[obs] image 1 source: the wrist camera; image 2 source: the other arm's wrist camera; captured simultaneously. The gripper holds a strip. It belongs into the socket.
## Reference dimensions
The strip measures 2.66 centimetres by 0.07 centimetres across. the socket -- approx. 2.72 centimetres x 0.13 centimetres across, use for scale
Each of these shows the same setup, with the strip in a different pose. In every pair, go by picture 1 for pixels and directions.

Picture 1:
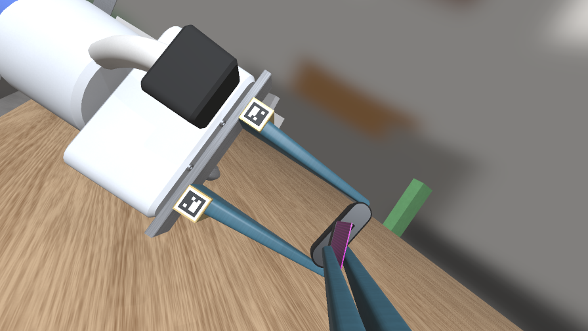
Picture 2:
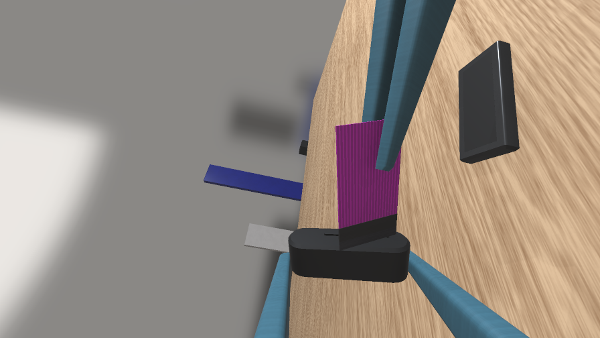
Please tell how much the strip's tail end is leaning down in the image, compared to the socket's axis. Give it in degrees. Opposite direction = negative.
0

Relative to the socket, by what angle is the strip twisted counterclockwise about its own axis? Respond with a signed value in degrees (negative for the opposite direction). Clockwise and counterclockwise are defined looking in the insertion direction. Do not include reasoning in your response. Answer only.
27

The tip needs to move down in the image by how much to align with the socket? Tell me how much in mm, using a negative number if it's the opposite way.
-0.2

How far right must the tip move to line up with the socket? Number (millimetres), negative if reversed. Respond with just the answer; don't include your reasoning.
6.4

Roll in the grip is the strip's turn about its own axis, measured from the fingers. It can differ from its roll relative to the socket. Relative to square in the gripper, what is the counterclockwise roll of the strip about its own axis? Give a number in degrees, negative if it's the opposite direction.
-18

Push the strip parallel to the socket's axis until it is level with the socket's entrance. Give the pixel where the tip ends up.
(329, 241)

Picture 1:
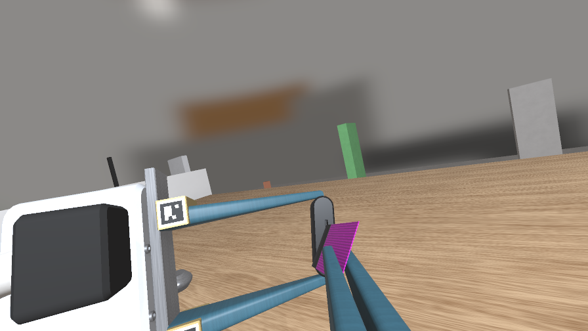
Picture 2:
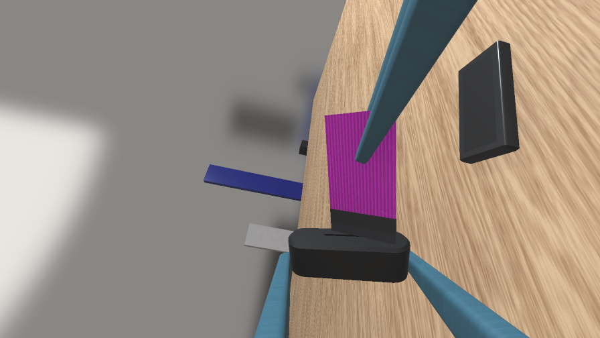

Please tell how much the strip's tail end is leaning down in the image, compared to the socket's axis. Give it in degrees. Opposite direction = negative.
-2

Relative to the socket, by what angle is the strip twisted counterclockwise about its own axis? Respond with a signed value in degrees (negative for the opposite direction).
-25

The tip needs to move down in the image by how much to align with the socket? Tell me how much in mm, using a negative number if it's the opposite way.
-1.8

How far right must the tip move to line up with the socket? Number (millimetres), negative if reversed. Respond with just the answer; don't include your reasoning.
5.8

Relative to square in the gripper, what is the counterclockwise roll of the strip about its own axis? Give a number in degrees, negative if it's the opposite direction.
-25

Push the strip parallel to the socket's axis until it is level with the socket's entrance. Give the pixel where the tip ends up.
(318, 244)

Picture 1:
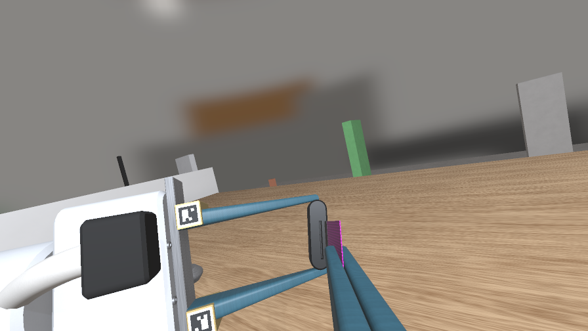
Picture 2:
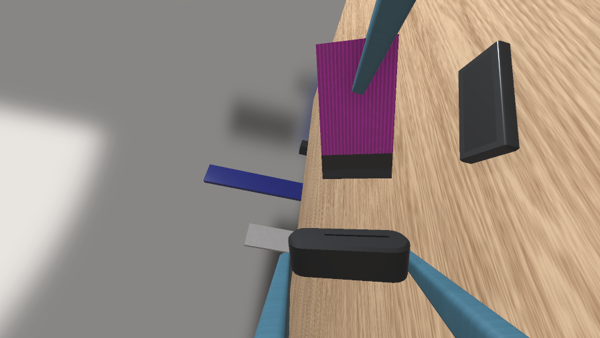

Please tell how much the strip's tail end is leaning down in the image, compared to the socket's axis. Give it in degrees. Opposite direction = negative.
0

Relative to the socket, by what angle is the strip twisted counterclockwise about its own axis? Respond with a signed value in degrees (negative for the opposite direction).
0

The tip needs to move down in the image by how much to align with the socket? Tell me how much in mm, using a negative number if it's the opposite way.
0.0

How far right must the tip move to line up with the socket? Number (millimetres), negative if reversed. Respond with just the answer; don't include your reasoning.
0.0

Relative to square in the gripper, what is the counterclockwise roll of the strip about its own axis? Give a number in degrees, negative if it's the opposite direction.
0

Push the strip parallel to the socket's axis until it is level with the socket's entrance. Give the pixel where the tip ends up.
(321, 239)

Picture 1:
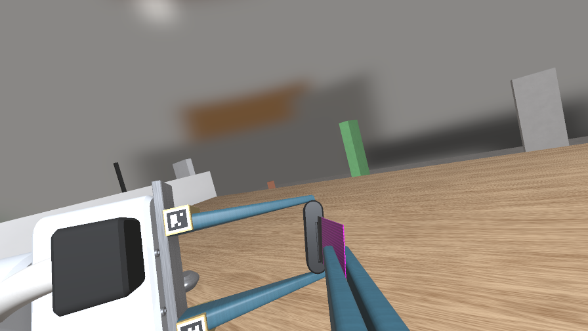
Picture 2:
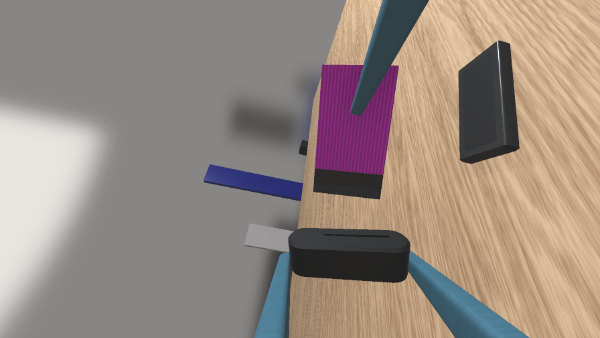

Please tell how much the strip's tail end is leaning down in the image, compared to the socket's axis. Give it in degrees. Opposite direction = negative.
6

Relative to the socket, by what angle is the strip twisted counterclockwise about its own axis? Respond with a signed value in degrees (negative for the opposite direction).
-2

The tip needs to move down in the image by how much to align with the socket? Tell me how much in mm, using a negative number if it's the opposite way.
4.1

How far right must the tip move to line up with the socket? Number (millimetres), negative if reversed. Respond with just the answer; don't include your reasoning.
1.5

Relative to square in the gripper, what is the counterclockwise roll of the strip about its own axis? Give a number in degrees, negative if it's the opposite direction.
0

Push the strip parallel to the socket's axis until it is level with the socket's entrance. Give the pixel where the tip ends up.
(315, 235)

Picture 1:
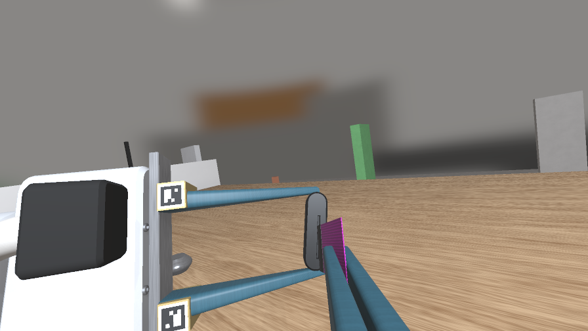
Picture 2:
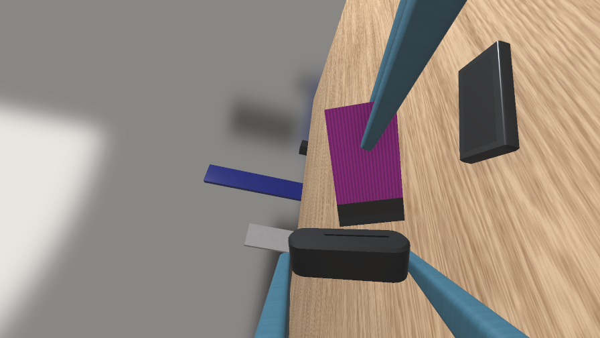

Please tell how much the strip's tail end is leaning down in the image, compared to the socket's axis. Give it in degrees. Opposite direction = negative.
-5

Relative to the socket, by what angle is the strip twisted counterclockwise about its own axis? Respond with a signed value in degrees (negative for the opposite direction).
5

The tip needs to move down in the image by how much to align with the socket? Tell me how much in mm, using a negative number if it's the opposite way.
-6.2

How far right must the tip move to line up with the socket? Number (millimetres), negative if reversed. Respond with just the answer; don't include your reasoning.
0.5

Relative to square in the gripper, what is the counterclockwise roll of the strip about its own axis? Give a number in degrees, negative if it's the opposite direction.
0

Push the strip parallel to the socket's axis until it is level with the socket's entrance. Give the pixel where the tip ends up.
(317, 246)
